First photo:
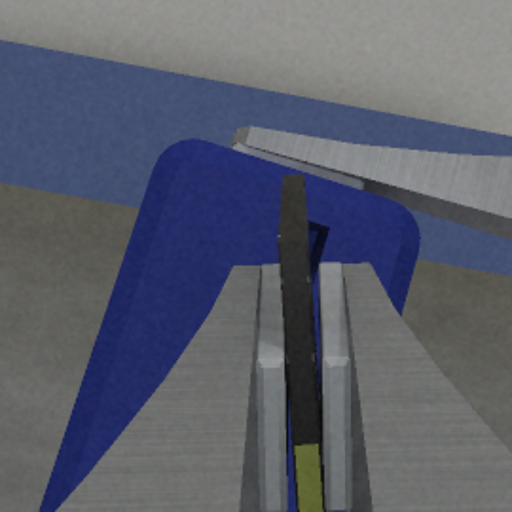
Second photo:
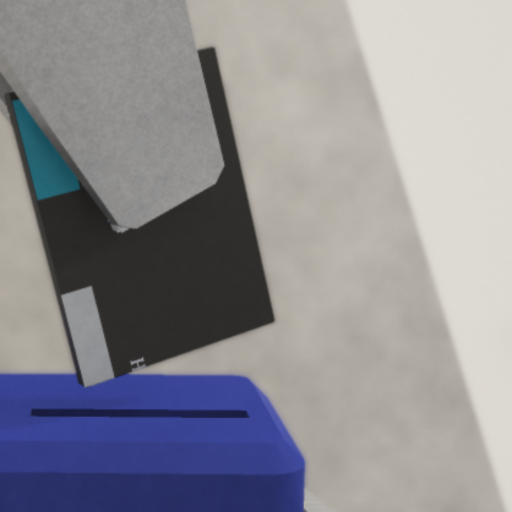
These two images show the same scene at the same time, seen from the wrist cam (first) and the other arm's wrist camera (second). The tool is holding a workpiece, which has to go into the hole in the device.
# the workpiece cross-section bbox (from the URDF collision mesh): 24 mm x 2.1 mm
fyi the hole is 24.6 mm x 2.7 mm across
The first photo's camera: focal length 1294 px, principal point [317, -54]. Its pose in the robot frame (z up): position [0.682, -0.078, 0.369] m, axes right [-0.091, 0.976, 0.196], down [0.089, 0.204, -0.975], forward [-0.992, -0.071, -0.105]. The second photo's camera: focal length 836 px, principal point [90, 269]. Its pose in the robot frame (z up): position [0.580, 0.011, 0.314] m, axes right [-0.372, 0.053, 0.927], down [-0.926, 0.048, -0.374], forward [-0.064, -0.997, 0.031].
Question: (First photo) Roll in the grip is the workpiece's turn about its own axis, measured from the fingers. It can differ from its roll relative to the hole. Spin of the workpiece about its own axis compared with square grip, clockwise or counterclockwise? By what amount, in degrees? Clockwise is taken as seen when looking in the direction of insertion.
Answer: counterclockwise, 3°

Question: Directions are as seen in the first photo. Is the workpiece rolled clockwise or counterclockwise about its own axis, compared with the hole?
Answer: counterclockwise

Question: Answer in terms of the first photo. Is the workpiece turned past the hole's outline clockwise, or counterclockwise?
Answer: counterclockwise

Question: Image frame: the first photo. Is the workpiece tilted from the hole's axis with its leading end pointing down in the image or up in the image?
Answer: up

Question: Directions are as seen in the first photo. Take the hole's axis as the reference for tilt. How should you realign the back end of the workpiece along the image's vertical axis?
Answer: Tilt it up

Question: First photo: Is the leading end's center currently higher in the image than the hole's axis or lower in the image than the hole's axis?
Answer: higher

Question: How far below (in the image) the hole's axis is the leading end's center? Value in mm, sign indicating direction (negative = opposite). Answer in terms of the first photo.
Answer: -4

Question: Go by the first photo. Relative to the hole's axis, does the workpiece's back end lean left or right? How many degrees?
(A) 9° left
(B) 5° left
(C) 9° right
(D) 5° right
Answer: B

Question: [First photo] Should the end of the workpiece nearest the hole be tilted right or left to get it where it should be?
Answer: left
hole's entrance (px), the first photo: [282, 342]
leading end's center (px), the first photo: [302, 298]
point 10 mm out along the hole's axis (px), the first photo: [290, 347]
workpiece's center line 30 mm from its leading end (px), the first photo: [303, 399]
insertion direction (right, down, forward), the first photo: [-0.10, 0.25, 0.96]
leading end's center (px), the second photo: [180, 353]
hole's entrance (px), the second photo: [138, 413]
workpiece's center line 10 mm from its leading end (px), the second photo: [159, 267]
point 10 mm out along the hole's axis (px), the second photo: [139, 327]
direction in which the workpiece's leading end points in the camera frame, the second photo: [0.24, 0.96, 0.14]
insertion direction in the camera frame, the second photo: [0.00, 0.99, 0.16]
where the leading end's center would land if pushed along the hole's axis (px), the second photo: [179, 413]
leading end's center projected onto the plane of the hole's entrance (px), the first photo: [296, 297]

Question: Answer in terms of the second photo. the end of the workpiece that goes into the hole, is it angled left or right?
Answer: right

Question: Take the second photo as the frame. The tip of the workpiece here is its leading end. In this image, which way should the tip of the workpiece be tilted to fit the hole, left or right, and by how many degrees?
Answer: Left, 14 degrees

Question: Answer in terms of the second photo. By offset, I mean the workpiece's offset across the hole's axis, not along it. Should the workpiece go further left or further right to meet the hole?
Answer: left

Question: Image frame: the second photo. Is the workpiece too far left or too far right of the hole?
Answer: right
